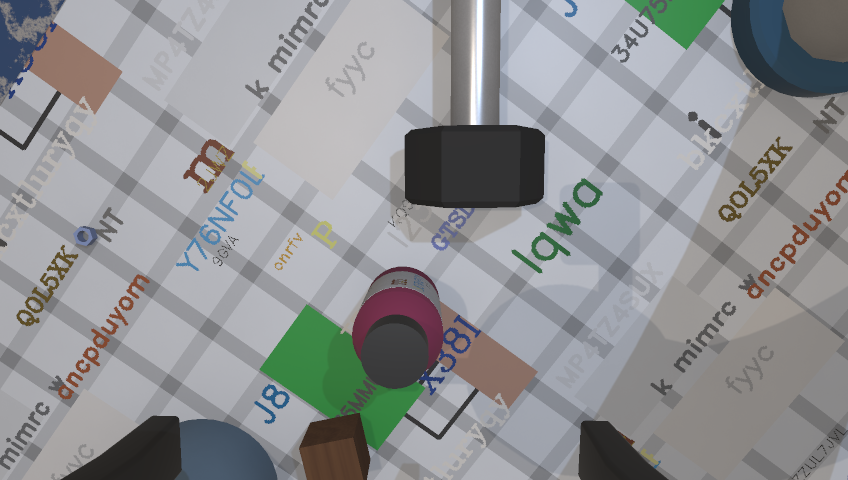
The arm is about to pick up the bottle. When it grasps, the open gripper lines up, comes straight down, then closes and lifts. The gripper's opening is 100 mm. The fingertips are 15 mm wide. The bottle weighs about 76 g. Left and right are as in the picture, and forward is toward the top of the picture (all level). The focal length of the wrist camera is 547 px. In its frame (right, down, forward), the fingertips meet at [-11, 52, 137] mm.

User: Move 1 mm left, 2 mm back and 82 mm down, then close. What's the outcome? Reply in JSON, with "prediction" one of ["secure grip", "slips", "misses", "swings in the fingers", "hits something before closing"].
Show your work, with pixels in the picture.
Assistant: Open fingertips: [268, 346] and [518, 349]
Their height above the table: 96 mm
Way in: clear.
Between the pads: nothing. They close 6 mm short of it.
Answer: {"prediction": "misses"}
